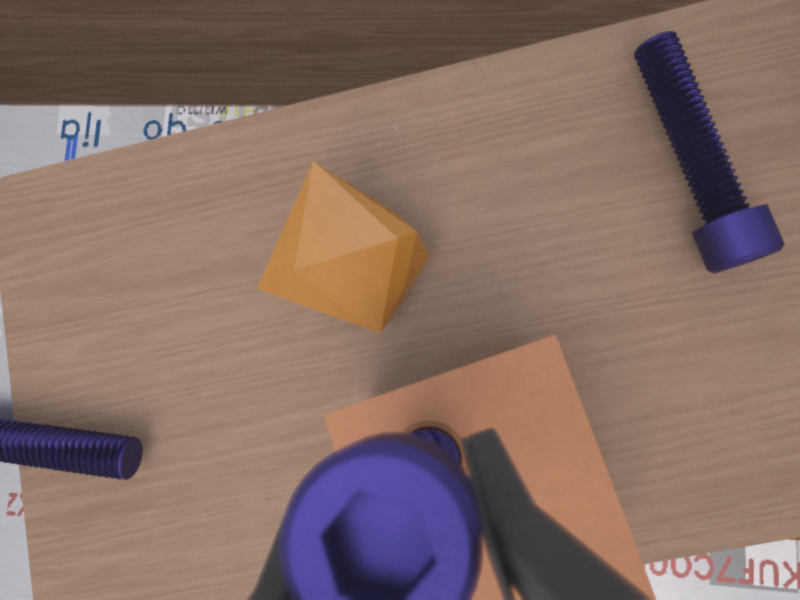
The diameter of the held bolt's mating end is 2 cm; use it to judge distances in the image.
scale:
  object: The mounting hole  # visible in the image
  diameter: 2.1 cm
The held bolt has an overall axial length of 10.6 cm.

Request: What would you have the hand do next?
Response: It's lined up and straight, so guide it straight in.
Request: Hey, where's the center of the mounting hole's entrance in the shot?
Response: (428, 460)
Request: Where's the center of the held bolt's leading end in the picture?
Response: (428, 461)
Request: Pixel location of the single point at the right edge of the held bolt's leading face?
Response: (457, 461)
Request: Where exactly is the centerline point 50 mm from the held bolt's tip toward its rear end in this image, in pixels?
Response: (413, 487)
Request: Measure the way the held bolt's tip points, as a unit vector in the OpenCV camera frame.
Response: [0.12, 0.13, 0.98]
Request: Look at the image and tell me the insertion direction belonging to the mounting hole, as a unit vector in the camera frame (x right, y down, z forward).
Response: [0.12, 0.13, 0.98]
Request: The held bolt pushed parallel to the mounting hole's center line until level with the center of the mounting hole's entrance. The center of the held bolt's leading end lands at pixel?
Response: (429, 460)
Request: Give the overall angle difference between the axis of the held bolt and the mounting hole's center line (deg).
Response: 0 deg
